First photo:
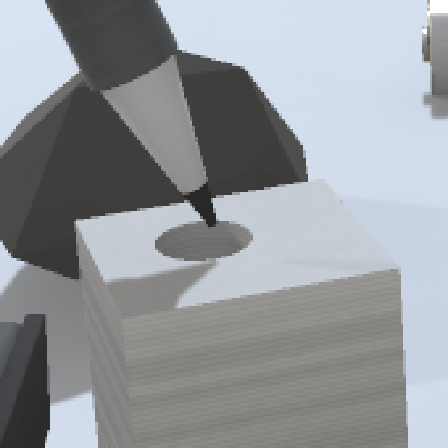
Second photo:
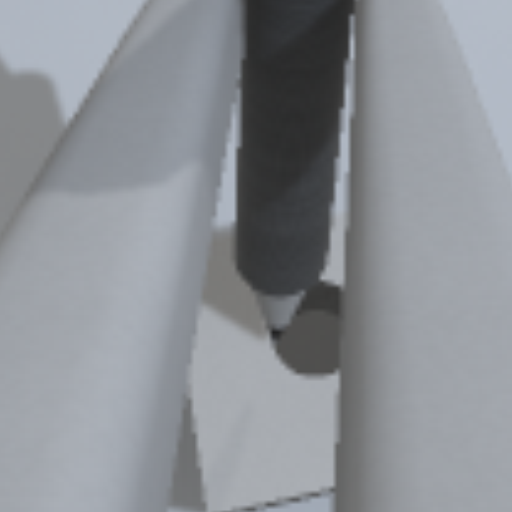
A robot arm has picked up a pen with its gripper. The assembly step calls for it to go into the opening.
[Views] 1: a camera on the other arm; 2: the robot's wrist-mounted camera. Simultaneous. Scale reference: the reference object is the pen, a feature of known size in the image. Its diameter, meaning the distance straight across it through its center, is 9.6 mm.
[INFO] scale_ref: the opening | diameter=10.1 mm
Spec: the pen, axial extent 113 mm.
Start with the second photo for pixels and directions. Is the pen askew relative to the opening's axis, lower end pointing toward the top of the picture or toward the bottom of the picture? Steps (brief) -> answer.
Lower end at x=275, y=335
50 mm back along its center line: x=293, y=80
If it were straight, that would be at x=264, y=281
The difference has a component of 207.7 px toward the top of the picture
At about 11.71 px/mm, that's 207.7 / 11.71 = 17.7 mm
Its top leans asin(17.7 / 50) = 21° that way, so its lower end points toward the bottom of the picture
Answer: Down

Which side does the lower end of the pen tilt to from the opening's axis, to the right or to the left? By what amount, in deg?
2° left

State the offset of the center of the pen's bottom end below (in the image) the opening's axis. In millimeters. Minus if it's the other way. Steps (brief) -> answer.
Lower end at x=275, y=335, opening at x=315, y=328
Gap along the axis ≈ 3.5 mm
Pushed straight in, it lands at x=276, y=338
Its miss has a component of 10.2 px toward the bottom of the picture
Scale that way ≈ 9.64 px/mm
Offset = 10.2 / 9.64 = 1.1 mm
Answer: 1.1

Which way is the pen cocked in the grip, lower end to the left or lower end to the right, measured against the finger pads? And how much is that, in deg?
4° left

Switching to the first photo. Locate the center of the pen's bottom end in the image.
x=213, y=224

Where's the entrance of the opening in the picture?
x=204, y=240

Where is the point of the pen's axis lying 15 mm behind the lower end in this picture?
x=148, y=95

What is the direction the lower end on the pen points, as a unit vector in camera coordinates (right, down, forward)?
[0.42, 0.87, 0.25]

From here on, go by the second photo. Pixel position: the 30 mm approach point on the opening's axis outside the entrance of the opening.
x=316, y=298

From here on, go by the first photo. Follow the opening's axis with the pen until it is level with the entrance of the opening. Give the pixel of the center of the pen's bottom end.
x=216, y=256

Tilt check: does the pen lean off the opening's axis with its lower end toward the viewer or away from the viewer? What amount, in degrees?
2° toward
